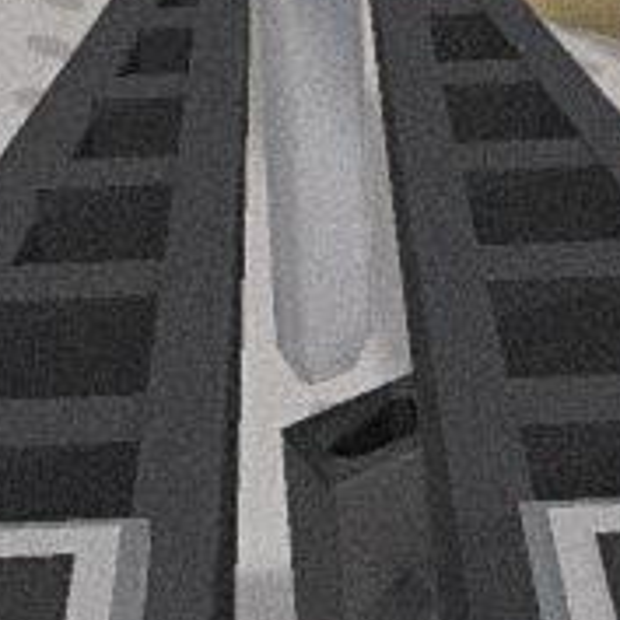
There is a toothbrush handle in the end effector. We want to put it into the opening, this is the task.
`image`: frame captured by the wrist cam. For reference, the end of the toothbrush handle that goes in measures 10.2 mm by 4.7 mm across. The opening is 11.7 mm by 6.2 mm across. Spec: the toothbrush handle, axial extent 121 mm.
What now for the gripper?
Swing the toothbrush handle's back end 3 deg toward the viewer, pivoting on its leading end. Move the toothbrush handle 4 mm to the right and 7 mm away from the viewer. Then guide it straight in.
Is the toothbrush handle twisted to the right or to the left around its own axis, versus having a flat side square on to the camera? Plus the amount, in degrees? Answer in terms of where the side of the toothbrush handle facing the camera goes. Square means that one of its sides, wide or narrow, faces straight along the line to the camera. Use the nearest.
28 deg right
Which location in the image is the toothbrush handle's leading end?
[326, 370]
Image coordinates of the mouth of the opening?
[373, 426]
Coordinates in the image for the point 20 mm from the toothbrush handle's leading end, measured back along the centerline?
[318, 185]
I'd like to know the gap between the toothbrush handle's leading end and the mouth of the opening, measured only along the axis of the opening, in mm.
13
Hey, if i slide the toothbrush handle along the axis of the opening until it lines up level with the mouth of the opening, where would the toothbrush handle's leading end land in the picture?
[333, 474]
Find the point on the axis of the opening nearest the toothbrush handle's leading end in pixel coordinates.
[368, 325]
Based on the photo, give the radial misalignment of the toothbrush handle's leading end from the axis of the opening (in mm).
8
